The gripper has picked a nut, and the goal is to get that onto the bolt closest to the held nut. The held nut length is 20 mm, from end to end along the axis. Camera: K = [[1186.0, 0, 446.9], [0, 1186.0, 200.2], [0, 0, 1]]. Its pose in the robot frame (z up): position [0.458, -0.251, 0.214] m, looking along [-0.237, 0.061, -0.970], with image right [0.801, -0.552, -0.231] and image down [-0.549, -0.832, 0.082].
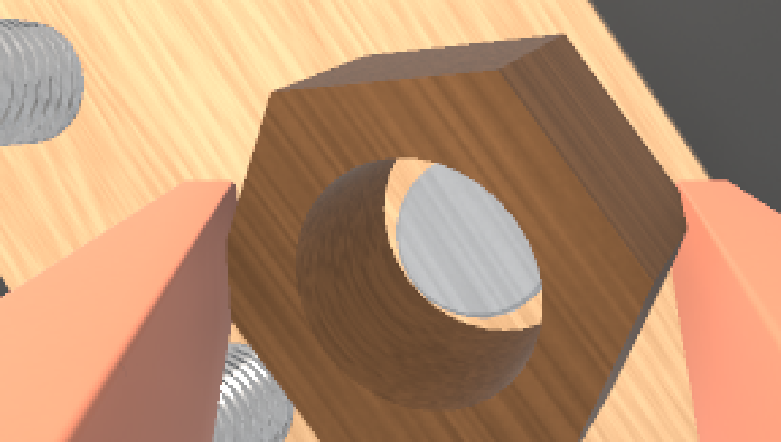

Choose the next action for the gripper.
Tilt the nut's tail end 8 degrees right and 12 degrees up in the image, pivoting on its leading end. Shift the nut 9.2 mm left and 5.6 mm down in the image. Then slide it straight on.
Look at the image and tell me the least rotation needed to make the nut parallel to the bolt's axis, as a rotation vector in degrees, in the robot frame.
[-5, 14, 0]
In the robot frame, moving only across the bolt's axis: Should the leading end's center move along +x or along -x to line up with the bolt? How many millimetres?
-x, 10.8 mm
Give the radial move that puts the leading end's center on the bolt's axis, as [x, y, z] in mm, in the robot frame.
[-10.8, 0.6, 0.0]
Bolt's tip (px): [475, 236]
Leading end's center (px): [489, 222]
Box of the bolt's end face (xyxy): [399, 157, 552, 313]
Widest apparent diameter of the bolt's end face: 157 px
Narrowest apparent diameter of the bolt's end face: 152 px
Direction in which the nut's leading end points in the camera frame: [0.37, -0.28, 0.89]
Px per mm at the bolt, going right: 7.1
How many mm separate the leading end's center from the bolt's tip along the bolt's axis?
Hard to tell from nearly end-on: roughly 34 to 51 mm. A side view would settle it.
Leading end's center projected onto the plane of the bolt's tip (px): [541, 196]
